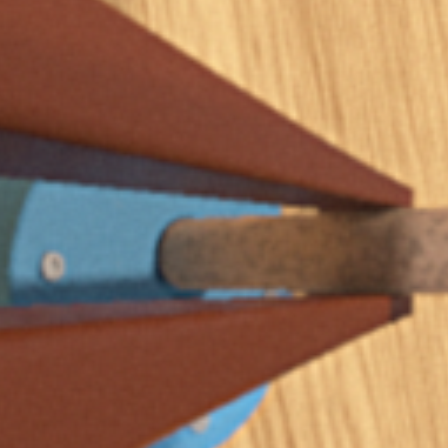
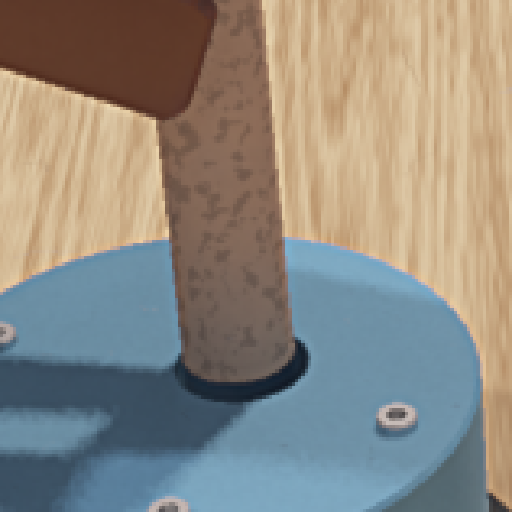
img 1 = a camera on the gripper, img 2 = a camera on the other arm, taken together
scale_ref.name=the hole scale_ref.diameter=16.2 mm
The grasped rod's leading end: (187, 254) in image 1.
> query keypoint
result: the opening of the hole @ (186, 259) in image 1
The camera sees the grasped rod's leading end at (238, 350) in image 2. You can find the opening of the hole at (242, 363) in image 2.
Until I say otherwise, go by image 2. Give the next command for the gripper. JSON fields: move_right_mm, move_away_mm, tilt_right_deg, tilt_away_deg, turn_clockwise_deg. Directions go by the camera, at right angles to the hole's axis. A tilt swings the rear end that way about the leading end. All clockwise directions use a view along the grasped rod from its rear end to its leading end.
{"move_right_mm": 0.3, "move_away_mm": -1.2, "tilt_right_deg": 0, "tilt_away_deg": 0, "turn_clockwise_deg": 0}
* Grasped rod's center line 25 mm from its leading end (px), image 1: (281, 252)
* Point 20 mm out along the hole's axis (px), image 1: (259, 258)
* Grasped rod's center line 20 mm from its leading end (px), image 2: (223, 205)
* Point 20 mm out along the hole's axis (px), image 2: (227, 218)
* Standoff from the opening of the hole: 1.1 mm
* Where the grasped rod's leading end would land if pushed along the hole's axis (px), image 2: (239, 358)
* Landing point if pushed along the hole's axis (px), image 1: (183, 254)
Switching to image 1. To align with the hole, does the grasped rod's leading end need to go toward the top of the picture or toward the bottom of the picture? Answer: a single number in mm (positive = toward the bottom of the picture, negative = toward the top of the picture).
1.0
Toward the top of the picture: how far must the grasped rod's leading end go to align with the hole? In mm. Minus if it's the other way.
-1.0
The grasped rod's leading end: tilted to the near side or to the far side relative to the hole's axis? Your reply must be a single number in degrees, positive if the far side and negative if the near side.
0.0
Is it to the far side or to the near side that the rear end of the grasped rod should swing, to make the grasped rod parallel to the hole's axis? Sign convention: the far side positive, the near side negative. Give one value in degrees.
0.0
